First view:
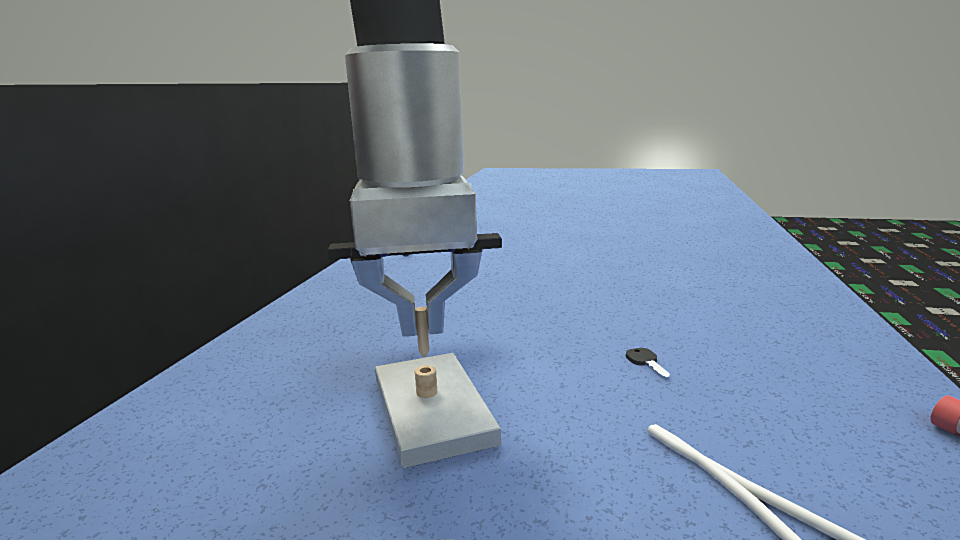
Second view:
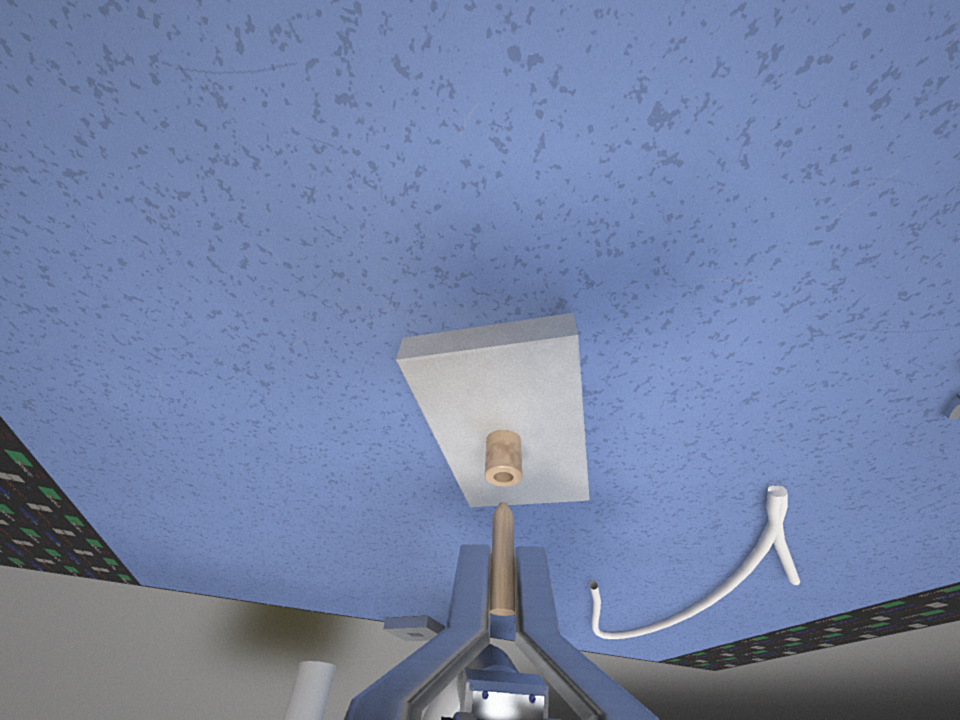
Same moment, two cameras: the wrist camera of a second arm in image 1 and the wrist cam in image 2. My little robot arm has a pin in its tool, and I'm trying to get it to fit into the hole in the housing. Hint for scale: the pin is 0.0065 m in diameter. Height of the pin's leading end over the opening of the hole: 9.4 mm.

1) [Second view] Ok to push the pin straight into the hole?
Yes. It's lined up and straight, so push it straight in.
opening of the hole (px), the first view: x=425, y=370
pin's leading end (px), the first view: x=424, y=355
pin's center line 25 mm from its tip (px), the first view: x=421, y=316
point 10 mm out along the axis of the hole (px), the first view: x=424, y=355
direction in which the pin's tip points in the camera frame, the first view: [0.03, 0.94, 0.33]
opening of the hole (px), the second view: x=503, y=477
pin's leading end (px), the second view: x=503, y=503
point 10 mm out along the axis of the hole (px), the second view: x=503, y=505
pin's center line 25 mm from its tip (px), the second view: x=502, y=591
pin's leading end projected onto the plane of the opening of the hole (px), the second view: x=503, y=477
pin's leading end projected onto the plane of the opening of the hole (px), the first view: x=425, y=370
